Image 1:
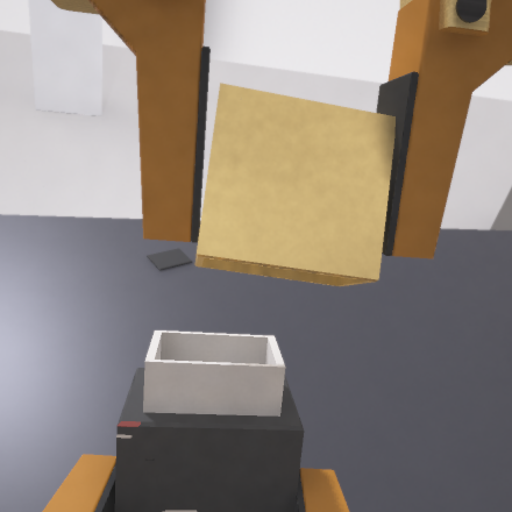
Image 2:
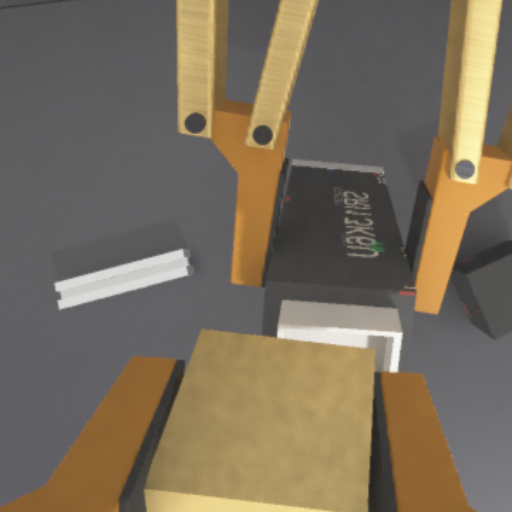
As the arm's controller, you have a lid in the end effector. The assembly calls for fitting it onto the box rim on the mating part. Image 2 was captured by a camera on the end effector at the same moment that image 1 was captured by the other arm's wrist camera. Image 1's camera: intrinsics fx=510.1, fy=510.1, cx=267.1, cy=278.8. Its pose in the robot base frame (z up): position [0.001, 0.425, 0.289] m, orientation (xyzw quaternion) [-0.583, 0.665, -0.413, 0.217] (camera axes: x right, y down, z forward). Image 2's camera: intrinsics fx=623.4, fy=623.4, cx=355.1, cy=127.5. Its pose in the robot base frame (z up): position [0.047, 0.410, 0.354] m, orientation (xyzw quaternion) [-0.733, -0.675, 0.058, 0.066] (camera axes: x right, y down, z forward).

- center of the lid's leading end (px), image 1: [278, 273]
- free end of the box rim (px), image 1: [215, 347]
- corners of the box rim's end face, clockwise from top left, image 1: [154, 330], [274, 336], [285, 367], [144, 361]
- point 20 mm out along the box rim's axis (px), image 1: [223, 246]
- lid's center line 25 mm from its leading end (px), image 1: [295, 135]
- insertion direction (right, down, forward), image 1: [-0.09, 0.97, 0.22]
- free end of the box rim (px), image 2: [336, 365]
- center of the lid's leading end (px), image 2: [286, 379]
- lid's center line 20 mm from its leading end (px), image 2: [264, 492]
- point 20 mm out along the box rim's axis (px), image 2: [337, 432]
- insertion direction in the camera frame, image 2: [-0.04, -0.22, 0.98]
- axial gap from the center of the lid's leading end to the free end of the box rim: 17.3 mm
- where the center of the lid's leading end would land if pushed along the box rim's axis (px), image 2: [292, 327]
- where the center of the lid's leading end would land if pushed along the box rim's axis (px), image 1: [269, 365]
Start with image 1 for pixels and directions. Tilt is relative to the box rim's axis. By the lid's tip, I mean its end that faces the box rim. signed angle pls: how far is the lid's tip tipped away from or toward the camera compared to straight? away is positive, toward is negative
-17.1°
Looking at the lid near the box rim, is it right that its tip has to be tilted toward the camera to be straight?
No
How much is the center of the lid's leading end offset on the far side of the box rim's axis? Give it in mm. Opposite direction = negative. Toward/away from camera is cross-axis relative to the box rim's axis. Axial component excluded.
-6.9
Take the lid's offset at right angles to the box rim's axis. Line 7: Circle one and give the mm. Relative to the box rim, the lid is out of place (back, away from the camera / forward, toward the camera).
Forward, toward the camera, 6.9 mm
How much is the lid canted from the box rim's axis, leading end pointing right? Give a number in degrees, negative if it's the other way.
-2.7
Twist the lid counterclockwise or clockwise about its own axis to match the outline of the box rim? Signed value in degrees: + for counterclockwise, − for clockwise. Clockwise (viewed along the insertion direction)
-0.6
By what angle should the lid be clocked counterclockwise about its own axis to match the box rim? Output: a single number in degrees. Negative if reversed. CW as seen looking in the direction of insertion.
-0.6
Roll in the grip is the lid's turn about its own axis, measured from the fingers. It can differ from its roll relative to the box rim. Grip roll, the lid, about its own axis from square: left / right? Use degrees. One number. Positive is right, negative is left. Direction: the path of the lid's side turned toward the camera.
+0.6
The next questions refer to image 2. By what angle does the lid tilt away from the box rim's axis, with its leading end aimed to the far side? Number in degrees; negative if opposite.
-16.6
